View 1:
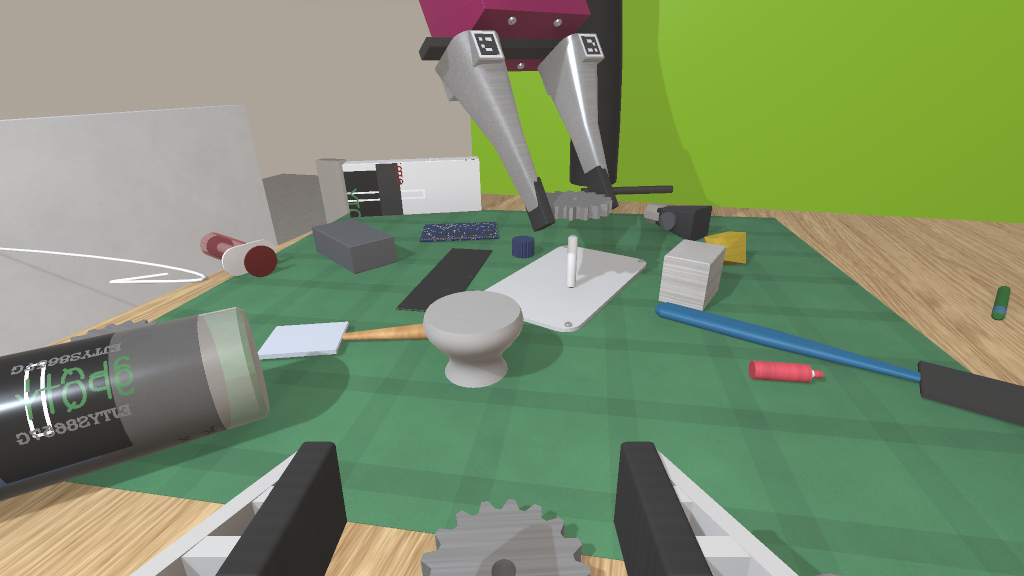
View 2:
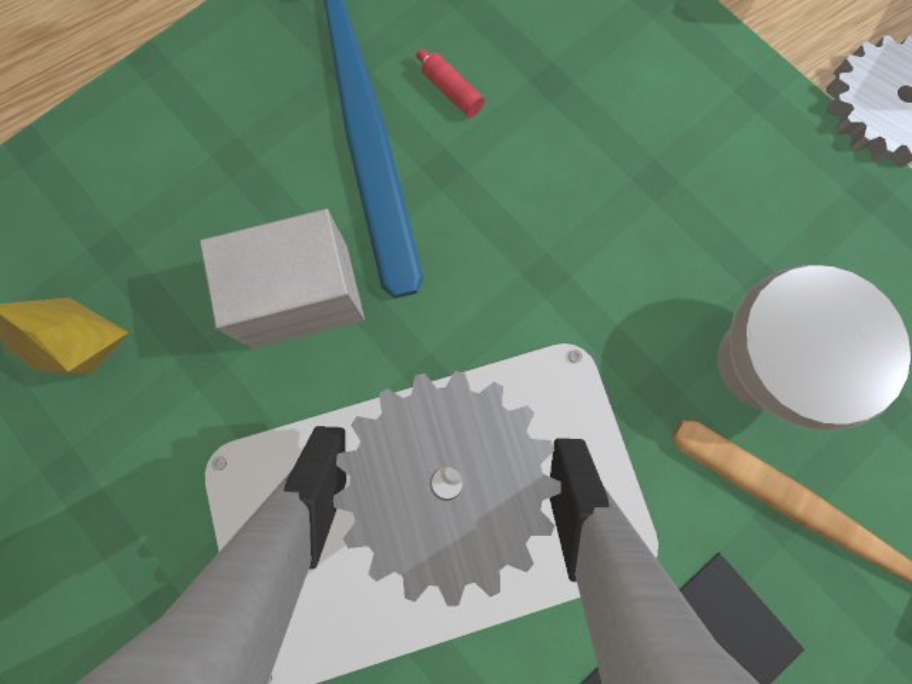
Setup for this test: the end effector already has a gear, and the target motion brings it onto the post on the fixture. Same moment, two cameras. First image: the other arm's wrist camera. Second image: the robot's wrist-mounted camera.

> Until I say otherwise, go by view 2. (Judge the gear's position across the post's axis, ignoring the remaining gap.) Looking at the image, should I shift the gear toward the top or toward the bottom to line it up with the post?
Shift it toward the top of the image.
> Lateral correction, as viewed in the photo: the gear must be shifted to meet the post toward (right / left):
Right
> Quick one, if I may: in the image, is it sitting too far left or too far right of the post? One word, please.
left
